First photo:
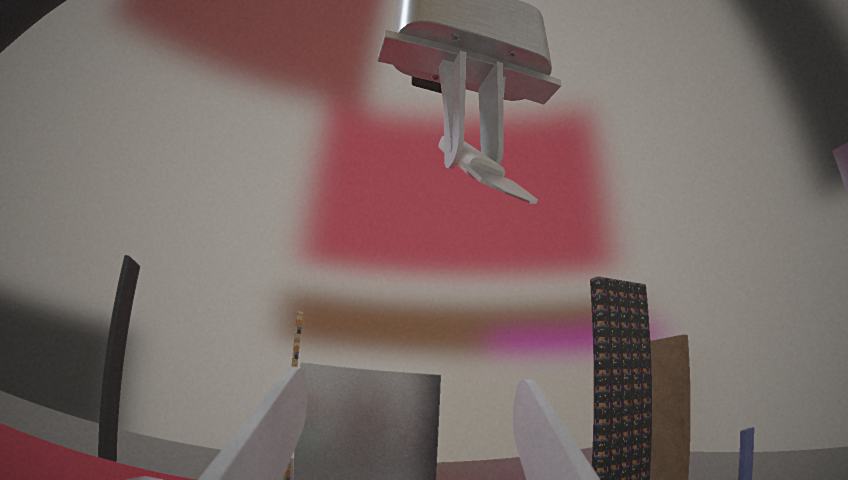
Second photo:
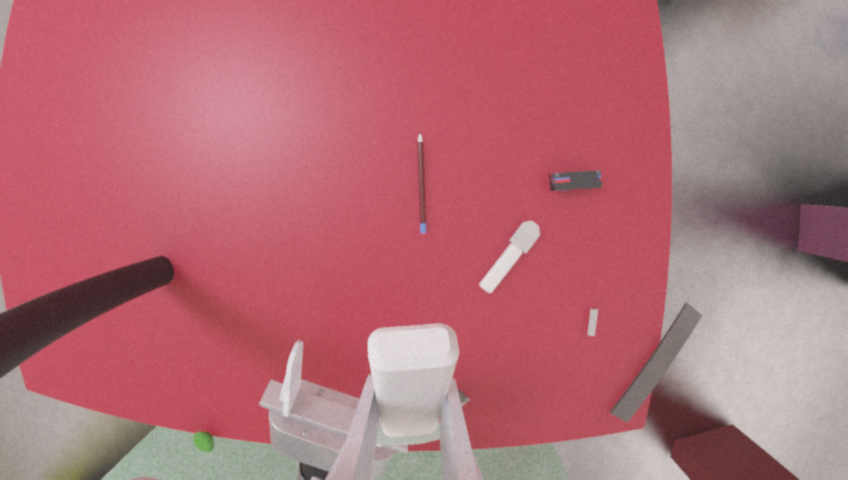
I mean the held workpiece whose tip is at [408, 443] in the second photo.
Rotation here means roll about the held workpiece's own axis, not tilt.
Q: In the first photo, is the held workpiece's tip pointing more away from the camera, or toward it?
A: toward
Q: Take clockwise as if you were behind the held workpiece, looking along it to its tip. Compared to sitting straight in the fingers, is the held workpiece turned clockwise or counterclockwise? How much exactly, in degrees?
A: 8 deg counterclockwise
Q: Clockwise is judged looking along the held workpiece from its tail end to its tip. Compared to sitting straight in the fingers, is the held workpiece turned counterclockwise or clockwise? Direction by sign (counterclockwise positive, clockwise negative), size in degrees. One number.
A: +8
